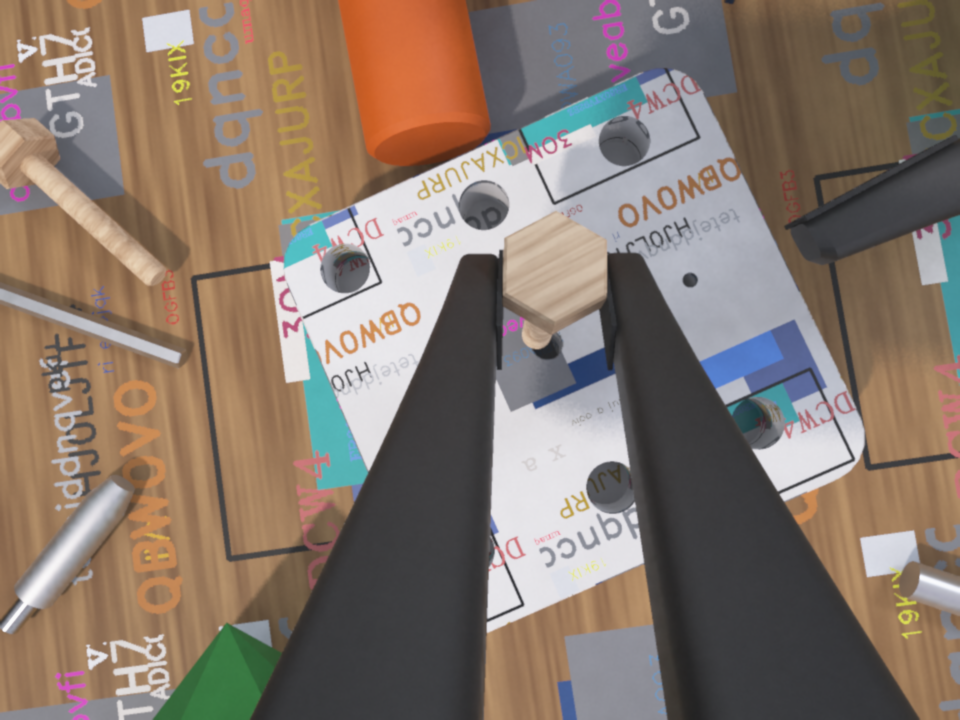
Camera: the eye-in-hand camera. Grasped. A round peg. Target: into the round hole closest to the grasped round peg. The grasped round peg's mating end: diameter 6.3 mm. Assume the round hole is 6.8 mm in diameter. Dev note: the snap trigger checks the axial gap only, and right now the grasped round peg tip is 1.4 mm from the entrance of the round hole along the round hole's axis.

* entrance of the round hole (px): [547, 344]
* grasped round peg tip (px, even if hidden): [536, 335]
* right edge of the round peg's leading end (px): [547, 335]
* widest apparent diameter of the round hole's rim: 31 px
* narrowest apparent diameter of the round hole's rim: 30 px
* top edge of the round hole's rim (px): [547, 329]
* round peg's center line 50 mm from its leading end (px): [553, 272]
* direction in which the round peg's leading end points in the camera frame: [0.02, 0.16, 0.99]
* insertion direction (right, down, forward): [0.06, 0.06, 1.00]
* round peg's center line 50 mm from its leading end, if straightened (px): [540, 306]
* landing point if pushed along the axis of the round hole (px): [536, 335]
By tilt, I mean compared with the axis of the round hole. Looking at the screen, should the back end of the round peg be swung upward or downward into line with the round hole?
downward
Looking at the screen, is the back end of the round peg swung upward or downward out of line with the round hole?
upward
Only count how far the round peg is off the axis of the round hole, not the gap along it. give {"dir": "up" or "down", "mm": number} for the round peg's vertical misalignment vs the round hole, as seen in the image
{"dir": "up", "mm": 1.9}
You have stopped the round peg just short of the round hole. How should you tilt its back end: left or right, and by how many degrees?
Left, 2°
